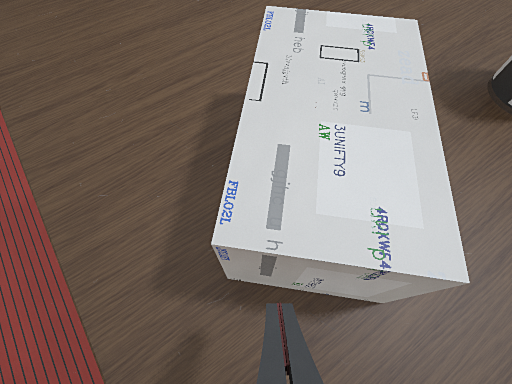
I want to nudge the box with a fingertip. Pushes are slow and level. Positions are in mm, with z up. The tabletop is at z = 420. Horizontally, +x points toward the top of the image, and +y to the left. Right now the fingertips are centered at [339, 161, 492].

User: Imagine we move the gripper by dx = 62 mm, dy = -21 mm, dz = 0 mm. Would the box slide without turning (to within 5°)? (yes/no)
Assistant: yes

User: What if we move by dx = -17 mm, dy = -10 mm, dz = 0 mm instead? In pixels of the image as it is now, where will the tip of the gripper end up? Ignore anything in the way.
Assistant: [308, 355]

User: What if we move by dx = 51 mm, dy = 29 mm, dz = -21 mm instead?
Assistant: [219, 209]

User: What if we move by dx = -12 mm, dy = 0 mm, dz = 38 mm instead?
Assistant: [292, 347]

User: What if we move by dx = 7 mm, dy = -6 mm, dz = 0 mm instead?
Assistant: [291, 289]
